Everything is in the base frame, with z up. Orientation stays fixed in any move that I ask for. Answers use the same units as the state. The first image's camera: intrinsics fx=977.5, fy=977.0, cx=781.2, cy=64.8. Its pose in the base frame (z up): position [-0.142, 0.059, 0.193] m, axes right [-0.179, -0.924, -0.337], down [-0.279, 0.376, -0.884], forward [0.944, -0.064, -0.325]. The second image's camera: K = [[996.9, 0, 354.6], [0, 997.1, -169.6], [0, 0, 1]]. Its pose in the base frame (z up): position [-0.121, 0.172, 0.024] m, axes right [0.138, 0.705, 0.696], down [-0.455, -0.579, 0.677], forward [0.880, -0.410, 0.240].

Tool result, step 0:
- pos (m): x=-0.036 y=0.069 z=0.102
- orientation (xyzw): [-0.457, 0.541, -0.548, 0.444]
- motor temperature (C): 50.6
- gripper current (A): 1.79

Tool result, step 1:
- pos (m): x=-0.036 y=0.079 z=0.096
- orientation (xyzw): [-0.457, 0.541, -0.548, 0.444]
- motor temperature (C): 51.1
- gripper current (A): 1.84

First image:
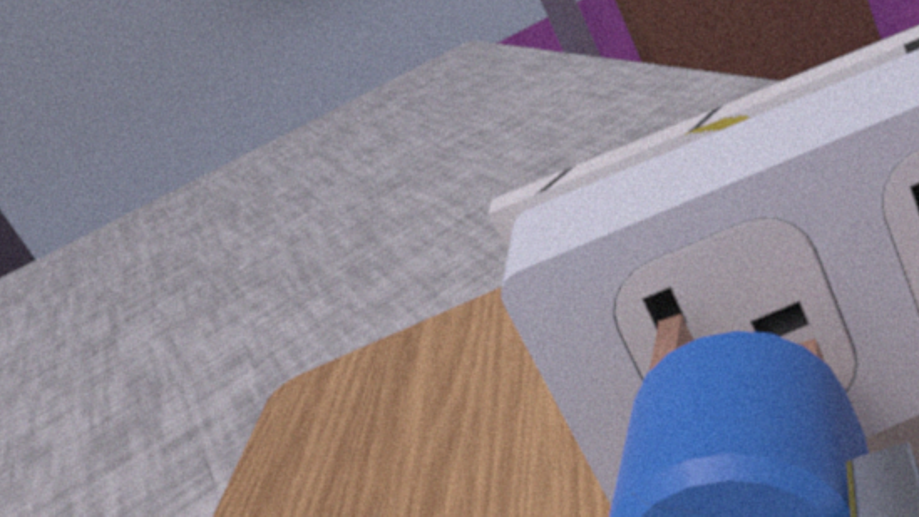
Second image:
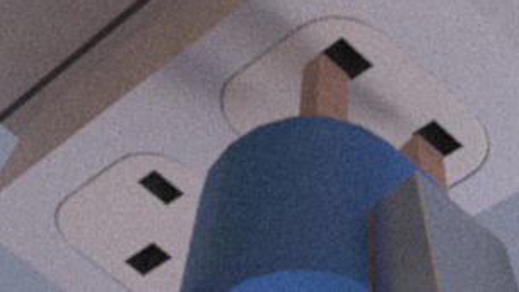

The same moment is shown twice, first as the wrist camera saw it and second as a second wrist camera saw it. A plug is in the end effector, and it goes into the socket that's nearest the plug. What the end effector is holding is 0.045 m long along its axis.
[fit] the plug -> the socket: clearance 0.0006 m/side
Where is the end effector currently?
x=-0.036 y=0.079 z=0.096
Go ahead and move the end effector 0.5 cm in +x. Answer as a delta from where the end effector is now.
x=0.005 y=0.000 z=0.000
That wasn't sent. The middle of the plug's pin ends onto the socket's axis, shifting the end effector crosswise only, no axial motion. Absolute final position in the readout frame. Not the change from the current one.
x=-0.036 y=0.080 z=0.098
